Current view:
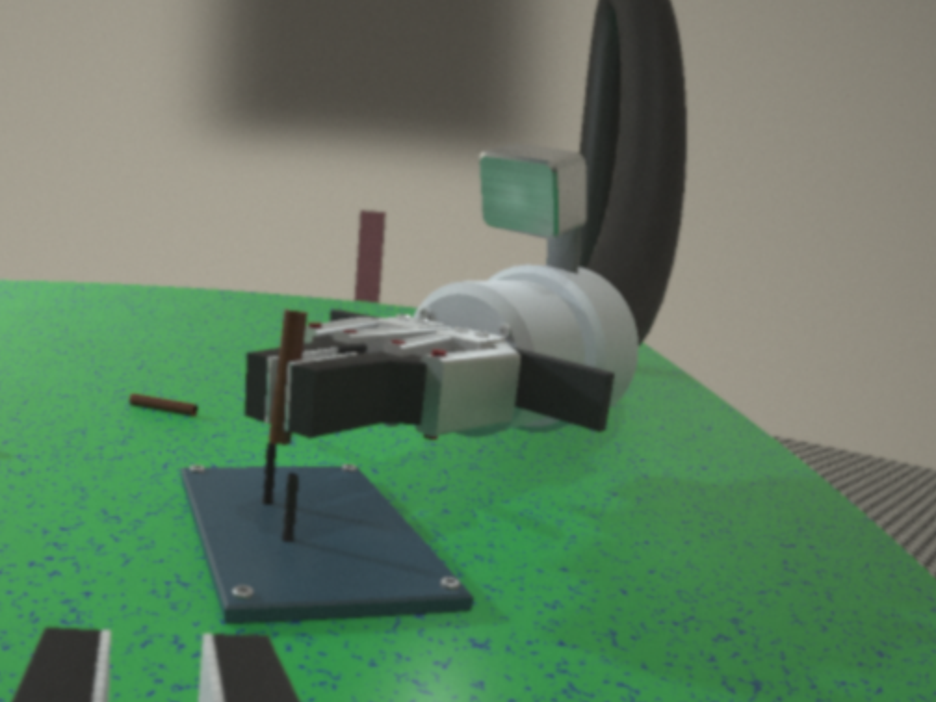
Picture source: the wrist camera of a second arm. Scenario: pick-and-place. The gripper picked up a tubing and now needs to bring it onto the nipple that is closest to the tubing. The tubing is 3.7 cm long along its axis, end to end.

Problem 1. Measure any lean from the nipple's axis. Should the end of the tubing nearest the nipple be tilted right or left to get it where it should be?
right
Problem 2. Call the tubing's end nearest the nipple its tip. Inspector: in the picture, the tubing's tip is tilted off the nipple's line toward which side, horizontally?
Left
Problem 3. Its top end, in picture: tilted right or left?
right
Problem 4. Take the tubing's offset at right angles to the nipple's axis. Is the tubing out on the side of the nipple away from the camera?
No
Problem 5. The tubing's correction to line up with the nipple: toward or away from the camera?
Away
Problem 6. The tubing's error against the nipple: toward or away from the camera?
Toward
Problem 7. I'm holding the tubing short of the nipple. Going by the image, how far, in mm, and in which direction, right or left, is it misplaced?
4.6 mm, left
